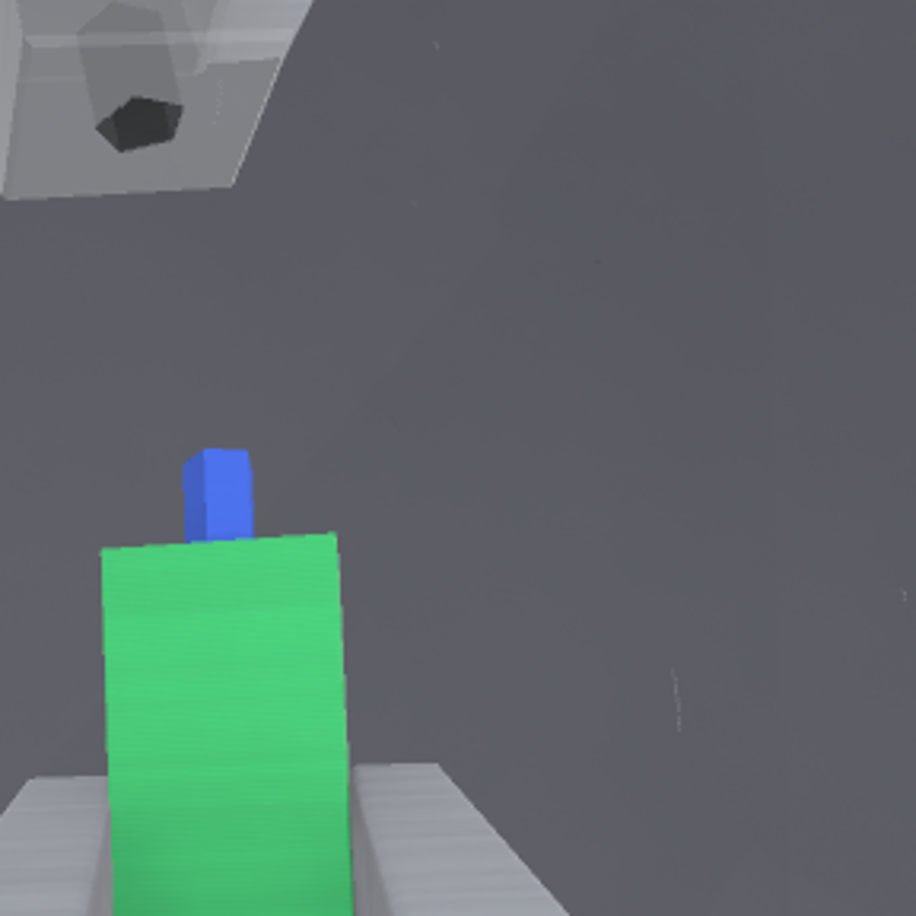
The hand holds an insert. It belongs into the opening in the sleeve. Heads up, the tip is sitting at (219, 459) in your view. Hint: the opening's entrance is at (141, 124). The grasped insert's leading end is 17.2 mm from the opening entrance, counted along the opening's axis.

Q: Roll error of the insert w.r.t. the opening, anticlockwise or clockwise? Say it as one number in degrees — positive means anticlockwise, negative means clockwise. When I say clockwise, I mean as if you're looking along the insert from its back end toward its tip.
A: 20

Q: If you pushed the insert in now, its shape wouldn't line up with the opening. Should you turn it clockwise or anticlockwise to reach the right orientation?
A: Turn it clockwise.

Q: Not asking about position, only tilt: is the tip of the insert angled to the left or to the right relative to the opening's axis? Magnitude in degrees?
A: 10 degrees right

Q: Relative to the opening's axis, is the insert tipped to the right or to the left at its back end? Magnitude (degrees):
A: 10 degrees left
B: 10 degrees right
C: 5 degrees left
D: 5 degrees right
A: A

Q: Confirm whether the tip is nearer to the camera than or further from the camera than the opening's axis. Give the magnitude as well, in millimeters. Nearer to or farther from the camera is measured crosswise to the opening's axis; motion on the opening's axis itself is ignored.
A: 9.1 mm further

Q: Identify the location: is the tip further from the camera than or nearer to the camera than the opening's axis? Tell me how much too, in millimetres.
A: 9.1 mm further

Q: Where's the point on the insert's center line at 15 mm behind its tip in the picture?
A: (229, 705)

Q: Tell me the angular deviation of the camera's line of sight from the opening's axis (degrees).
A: 56

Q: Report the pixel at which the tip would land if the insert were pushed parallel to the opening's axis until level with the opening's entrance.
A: (162, 207)
